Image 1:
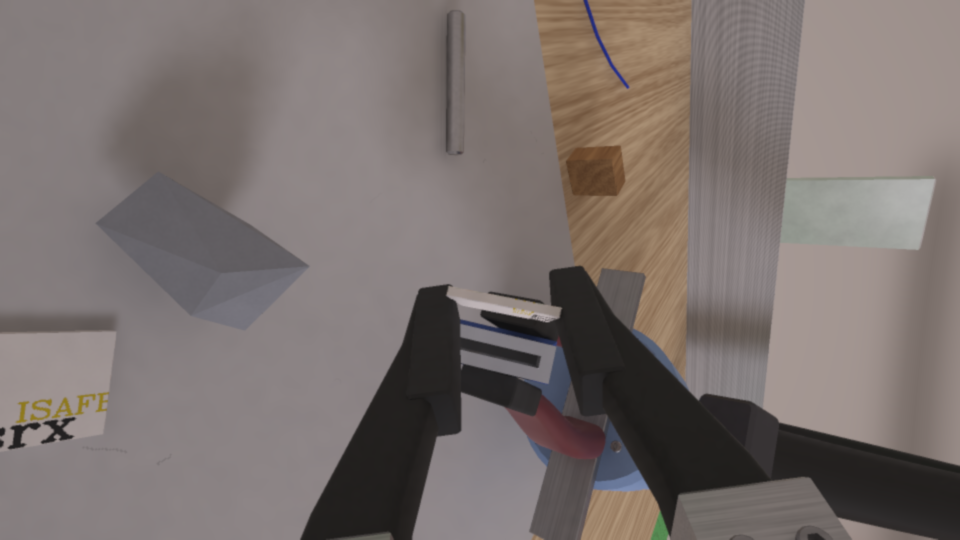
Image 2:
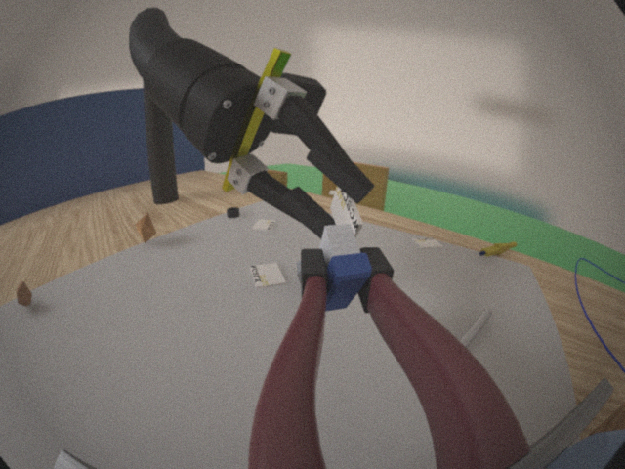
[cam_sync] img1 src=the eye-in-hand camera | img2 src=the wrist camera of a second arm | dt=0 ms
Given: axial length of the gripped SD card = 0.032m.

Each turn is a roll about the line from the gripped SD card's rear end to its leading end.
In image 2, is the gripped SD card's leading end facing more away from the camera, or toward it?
Toward

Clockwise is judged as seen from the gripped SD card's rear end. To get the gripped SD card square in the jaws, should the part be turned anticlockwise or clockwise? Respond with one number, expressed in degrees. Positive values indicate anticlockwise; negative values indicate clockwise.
18.9

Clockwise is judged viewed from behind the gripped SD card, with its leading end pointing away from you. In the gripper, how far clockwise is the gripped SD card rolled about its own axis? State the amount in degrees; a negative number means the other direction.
18.9

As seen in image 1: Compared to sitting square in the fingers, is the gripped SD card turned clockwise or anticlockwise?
Clockwise
